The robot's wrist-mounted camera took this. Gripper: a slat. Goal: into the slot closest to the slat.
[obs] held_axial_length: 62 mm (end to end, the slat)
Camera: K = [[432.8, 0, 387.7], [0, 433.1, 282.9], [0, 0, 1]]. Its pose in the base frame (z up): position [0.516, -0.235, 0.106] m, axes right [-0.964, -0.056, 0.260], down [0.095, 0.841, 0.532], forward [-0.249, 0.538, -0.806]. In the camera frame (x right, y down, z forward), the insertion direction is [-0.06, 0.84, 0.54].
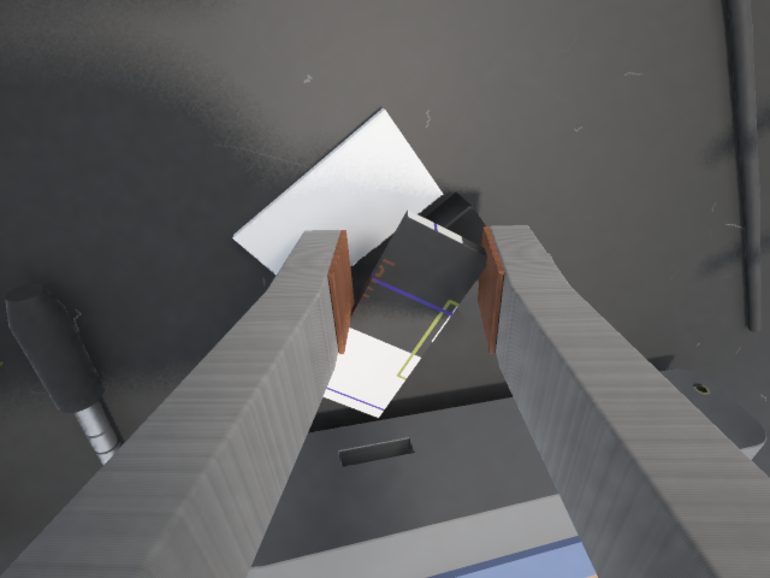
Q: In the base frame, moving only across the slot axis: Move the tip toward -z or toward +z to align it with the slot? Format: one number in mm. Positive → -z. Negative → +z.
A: -4.2
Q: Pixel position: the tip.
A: [344, 399]
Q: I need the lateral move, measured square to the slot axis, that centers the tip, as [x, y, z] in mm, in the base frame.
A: [-10.1, 0.1, 4.2]
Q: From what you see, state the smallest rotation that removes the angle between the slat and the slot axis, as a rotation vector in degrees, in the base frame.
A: [5, 0, 23]
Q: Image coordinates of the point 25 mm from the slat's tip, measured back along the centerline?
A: [381, 341]
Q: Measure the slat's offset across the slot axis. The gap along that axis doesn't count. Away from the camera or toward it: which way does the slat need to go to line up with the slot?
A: toward
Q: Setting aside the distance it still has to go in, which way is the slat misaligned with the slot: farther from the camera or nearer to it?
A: Farther
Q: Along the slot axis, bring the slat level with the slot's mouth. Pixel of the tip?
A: [344, 446]
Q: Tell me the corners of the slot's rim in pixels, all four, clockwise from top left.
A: [339, 451], [409, 438], [414, 452], [342, 466]
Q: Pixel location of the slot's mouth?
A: [376, 451]
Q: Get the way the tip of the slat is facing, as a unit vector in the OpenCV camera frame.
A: [-0.45, 0.76, 0.47]
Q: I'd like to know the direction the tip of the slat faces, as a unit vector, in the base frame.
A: [0.39, 0.92, -0.09]
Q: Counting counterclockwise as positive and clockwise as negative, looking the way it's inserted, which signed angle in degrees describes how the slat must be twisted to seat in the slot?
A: 18°
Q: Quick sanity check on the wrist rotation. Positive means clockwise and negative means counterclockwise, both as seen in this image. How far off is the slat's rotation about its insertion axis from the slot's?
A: 18°
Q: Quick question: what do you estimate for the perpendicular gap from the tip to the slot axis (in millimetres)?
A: 10.9 mm
